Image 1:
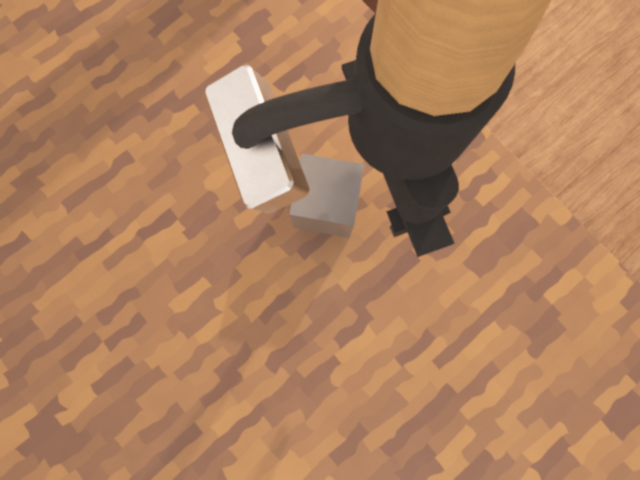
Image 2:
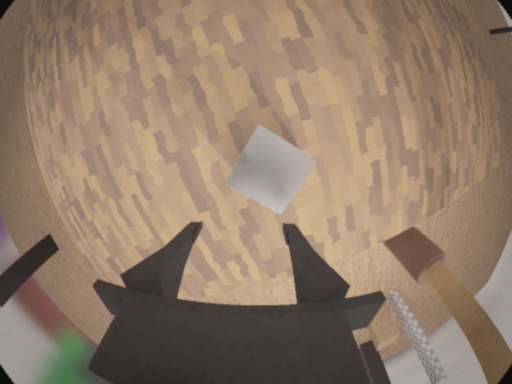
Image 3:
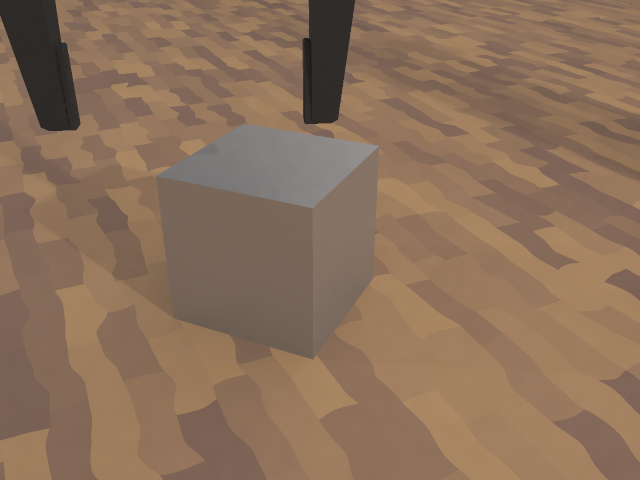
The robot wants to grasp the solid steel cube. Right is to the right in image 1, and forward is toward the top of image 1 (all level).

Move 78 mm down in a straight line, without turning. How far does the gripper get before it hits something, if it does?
About 25 mm
